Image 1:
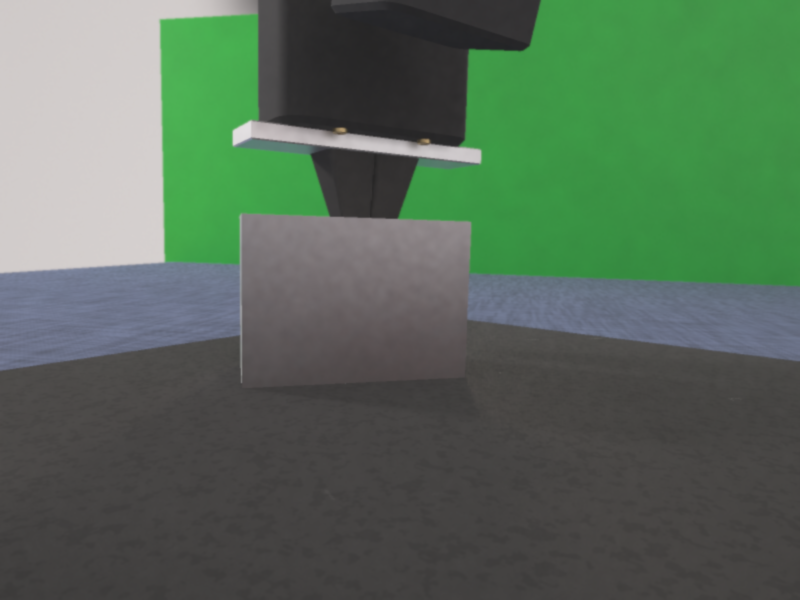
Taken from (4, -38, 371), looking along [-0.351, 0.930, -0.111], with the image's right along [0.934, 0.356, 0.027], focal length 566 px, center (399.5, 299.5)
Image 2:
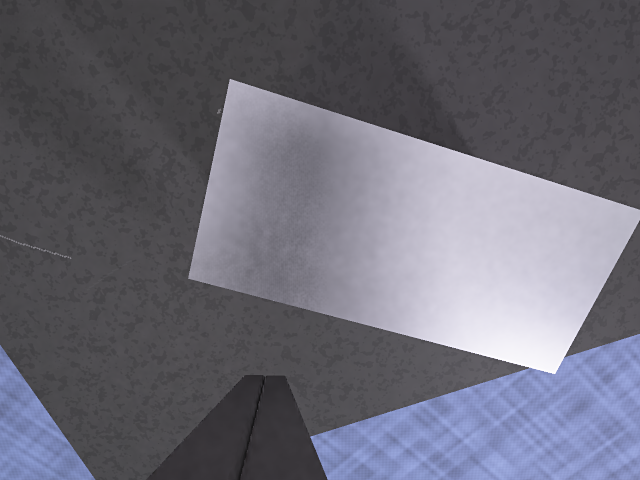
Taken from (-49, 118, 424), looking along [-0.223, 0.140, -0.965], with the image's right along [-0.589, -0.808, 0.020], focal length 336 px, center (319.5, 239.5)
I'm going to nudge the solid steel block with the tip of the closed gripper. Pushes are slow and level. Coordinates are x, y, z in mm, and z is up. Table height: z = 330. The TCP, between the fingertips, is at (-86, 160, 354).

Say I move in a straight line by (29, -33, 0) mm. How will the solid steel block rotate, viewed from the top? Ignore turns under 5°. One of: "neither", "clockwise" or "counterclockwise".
clockwise
